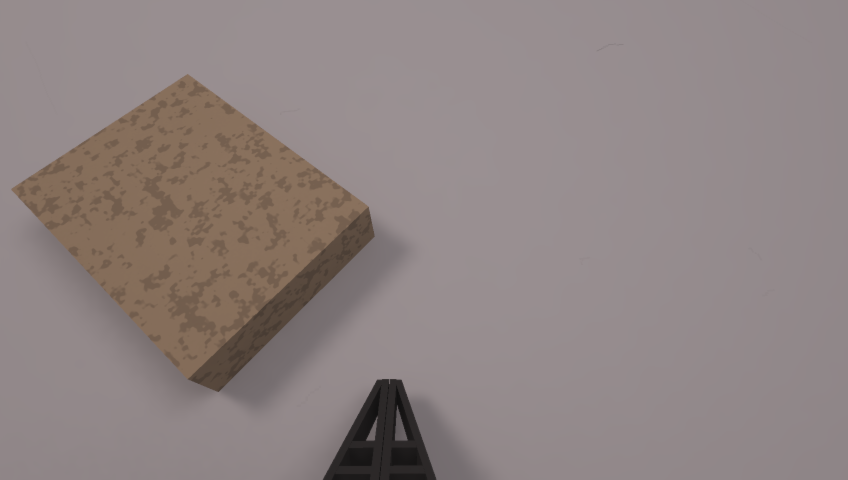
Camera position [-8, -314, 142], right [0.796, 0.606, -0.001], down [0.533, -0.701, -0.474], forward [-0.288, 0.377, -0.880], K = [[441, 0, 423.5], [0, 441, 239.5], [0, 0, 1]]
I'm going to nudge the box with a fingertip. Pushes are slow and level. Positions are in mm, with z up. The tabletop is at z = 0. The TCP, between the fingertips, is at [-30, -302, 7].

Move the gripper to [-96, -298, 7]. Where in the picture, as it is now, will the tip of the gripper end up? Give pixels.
[246, 258]

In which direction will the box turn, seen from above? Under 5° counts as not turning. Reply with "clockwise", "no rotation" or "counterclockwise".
no rotation
